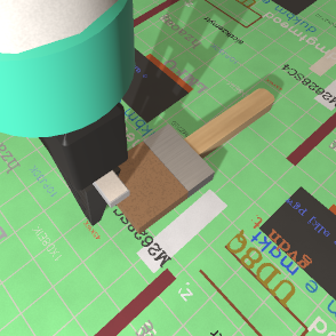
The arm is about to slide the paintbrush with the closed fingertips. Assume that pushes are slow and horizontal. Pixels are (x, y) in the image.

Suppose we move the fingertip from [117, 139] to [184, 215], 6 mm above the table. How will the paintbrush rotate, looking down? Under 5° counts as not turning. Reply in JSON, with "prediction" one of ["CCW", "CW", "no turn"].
{"prediction": "CCW"}
